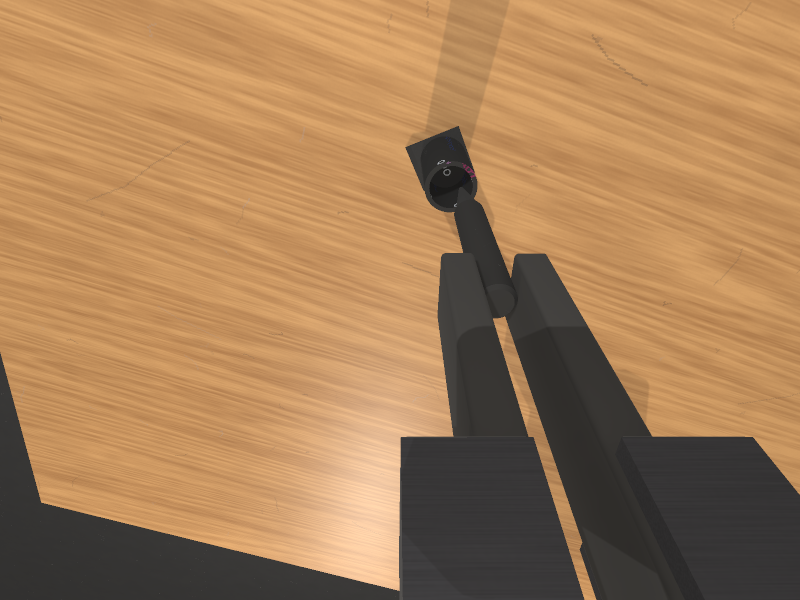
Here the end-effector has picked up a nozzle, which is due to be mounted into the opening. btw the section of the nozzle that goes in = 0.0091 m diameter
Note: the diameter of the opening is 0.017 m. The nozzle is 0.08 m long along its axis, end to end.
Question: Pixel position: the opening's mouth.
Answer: [451, 187]

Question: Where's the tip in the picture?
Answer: [461, 189]

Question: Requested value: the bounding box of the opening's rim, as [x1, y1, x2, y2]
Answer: [429, 166, 472, 208]

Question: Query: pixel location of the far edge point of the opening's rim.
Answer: [456, 206]

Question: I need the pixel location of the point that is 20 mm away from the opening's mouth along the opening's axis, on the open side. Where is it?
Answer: [456, 207]

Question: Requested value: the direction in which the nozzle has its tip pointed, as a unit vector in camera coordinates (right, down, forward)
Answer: [-0.01, -0.55, 0.84]

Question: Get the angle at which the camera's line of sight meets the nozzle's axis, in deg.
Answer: 21

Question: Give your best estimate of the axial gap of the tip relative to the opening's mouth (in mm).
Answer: 2.1

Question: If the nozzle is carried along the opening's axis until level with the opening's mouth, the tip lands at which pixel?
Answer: [460, 187]

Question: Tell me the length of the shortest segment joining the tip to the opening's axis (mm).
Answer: 3.7
